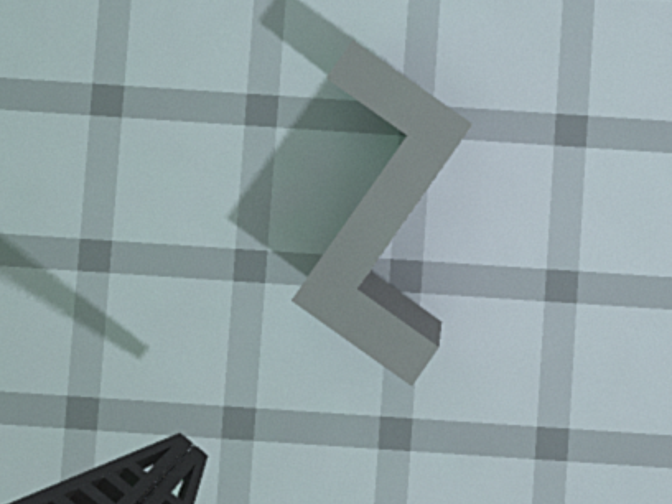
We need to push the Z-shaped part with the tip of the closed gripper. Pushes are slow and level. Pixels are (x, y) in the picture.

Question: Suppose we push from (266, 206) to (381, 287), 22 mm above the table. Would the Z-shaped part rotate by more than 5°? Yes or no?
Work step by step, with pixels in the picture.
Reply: In the picture, it goes mostly right.
The center of mass is at (387, 207).
The push's line passes below the center of mass.
Pushing right, below the center of mass, turns it counterclockwise.
Answer: Yes
